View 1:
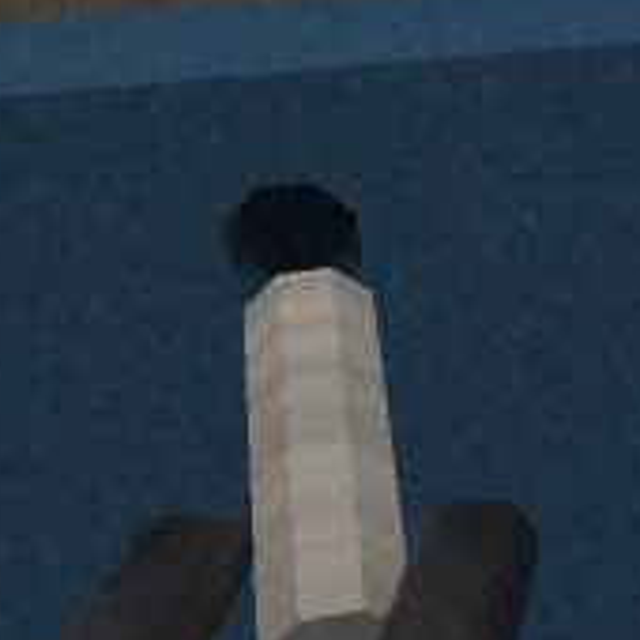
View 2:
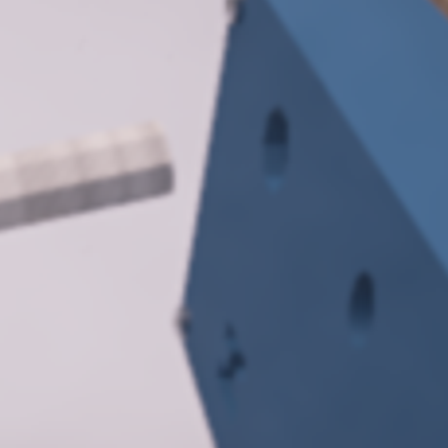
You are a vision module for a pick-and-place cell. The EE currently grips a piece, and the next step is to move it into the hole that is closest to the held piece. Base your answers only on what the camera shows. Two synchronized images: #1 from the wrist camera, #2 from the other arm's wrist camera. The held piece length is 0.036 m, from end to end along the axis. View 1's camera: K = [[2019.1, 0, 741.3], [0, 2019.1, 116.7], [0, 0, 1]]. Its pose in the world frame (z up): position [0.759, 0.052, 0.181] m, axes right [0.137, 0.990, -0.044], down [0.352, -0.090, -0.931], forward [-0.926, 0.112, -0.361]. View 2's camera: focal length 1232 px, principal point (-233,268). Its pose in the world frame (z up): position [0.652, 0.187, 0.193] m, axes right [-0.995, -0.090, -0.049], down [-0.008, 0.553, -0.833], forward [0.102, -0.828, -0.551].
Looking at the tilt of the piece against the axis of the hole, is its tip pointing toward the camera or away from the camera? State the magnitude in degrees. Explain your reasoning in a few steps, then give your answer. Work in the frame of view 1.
Tip at (311,321)
30 mm back along its center line: (335,601)
If it were straight, that would be at (283,530)
The difference has a component of 72.0 px away from the camera
At about 13.32 px/mm, that's 72.0 / 13.32 = 5.4 mm
Its back end leans asin(5.4 / 30) = 10° that way, so its tip points toward the camera
So: 10 degrees toward
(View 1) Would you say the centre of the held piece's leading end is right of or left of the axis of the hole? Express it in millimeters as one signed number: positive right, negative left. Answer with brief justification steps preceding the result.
Tip at (311,321), hole at (292,245)
Gap along the axis ≈ 15.1 mm
Pushed straight in, it lands at (322,242)
Its miss has a component of 29.0 px right
Scale that way ≈ 12.06 px/mm
Offset = 29.0 / 12.06 = 2.4 mm
So: +2.4
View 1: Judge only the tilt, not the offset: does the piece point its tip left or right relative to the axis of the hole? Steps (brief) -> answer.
Tip at (311,321)
30 mm back along its center line: (335,601)
If it were straight, that would be at (283,530)
The difference has a component of 63.1 px right
At about 15.68 px/mm, that's 63.1 / 15.68 = 4.0 mm
Its back end leans asin(4.0 / 30) = 8° that way, so its tip points left
So: left
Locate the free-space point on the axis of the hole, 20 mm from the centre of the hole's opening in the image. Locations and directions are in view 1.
(274,355)
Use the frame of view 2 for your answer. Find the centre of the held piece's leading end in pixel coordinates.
(165,157)
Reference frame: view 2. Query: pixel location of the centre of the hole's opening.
(275,149)
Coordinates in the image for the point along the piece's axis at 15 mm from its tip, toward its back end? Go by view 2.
(54,181)
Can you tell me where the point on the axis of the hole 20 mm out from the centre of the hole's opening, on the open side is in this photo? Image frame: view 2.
(125,149)
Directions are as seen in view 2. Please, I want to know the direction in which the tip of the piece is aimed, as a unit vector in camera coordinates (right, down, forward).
[0.97, -0.21, -0.14]
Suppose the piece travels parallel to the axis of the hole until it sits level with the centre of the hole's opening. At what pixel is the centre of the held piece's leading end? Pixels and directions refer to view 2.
(280,157)
